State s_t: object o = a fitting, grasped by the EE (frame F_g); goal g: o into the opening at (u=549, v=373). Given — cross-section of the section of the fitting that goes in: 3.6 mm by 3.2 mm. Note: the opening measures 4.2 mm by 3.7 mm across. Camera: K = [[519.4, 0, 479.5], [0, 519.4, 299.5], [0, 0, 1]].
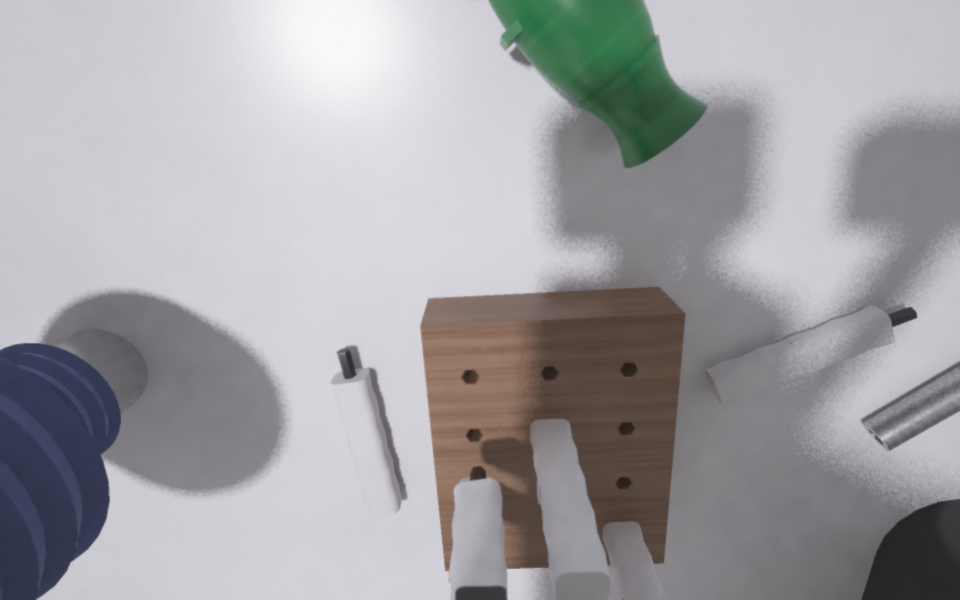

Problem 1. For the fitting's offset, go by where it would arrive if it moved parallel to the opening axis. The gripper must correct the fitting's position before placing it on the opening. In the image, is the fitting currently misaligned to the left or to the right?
To the left
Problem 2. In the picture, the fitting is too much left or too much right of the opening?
Too much left
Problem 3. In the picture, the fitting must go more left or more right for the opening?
More right
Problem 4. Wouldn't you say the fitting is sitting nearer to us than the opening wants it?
No
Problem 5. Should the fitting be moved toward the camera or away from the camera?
toward the camera
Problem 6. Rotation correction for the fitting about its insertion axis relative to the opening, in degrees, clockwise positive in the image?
+6
